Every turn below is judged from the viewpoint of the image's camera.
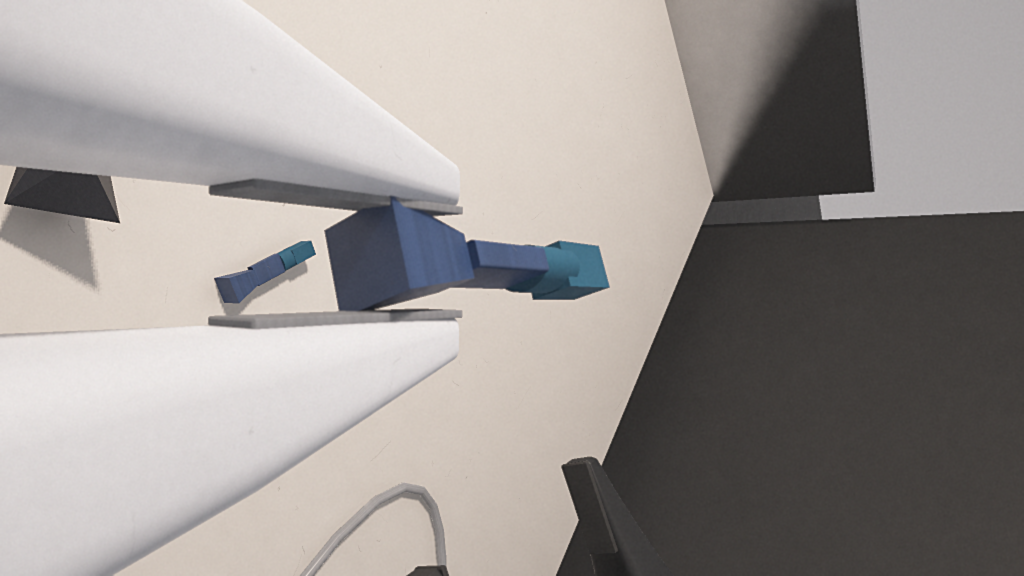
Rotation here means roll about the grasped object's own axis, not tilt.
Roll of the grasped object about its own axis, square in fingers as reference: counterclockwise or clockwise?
counterclockwise
